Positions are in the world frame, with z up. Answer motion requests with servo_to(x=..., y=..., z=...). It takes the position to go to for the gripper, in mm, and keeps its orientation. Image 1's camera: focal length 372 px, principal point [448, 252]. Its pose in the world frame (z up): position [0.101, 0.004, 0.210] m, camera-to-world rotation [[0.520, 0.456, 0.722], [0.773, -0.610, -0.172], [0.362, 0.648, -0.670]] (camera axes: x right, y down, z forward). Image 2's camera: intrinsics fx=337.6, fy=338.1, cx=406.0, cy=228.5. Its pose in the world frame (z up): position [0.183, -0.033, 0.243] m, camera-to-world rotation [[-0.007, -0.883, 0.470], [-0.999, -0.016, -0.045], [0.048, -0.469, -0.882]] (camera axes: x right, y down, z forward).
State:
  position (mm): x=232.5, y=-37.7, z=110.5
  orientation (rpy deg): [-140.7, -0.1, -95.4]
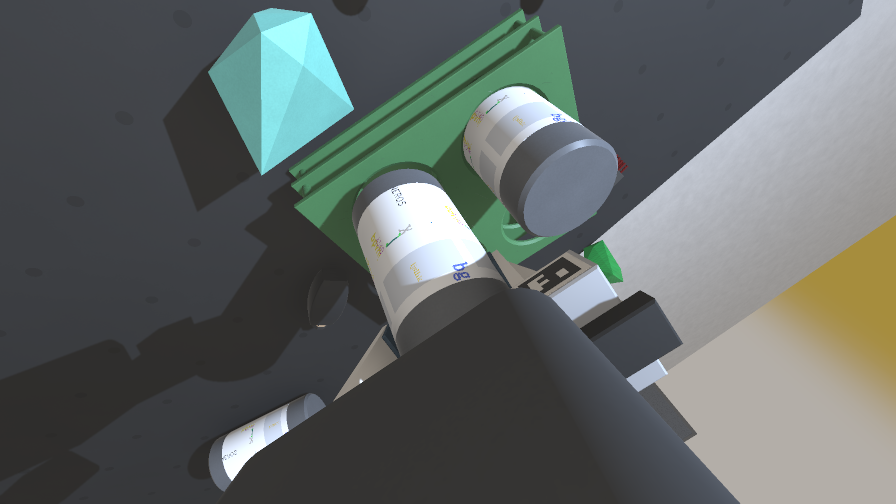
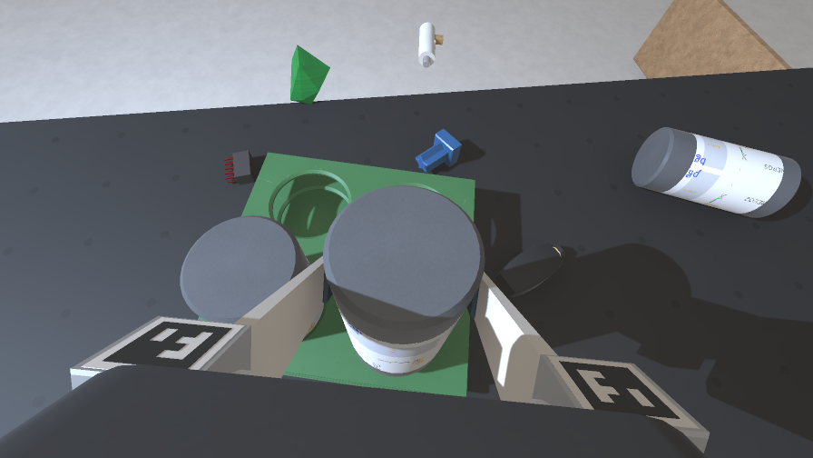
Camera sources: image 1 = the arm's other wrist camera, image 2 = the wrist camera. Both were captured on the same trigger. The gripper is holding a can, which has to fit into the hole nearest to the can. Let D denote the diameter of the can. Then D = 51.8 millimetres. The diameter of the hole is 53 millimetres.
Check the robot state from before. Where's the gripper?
x=232.5, y=-37.7, z=110.5
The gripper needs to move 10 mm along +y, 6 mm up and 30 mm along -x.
servo_to(x=202.5, y=-27.7, z=116.5)
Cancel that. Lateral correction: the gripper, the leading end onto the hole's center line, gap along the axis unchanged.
servo_to(x=239.4, y=-37.9, z=110.5)
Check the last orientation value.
[-140.7, -0.1, -95.4]
